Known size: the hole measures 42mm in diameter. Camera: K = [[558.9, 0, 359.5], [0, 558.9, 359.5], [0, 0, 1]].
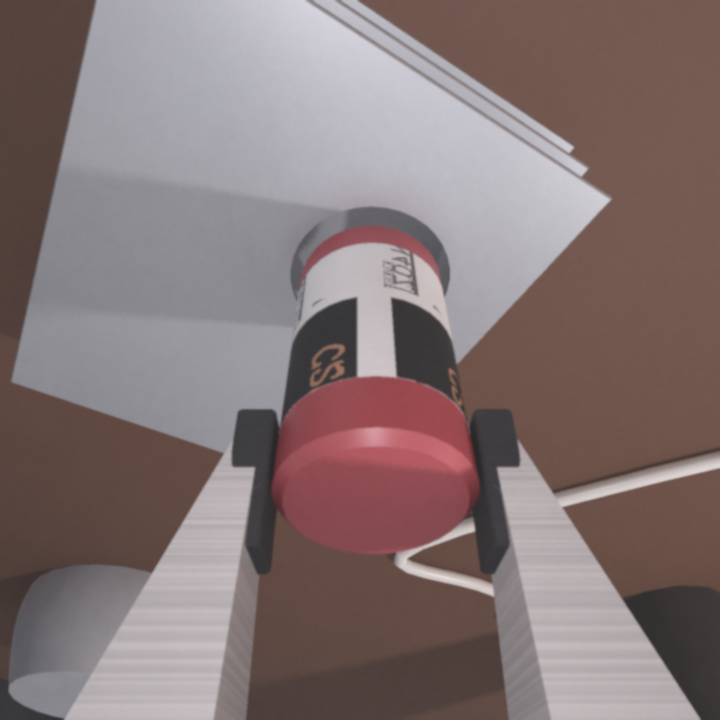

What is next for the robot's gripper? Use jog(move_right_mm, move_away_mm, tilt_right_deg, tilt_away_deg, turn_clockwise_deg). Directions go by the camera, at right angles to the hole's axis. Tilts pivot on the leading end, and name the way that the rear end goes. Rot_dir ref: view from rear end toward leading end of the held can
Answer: jog(0.0, 0.3, 0, 0, 0)
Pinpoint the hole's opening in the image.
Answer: (370, 280)
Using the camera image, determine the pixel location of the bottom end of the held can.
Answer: (370, 284)
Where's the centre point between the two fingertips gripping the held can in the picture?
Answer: (374, 428)
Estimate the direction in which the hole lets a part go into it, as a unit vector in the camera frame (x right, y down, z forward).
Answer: [0.00, -0.67, 0.75]
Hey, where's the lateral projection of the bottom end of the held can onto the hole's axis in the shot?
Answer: (370, 285)
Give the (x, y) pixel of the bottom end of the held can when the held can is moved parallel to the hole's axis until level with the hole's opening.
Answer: (370, 279)
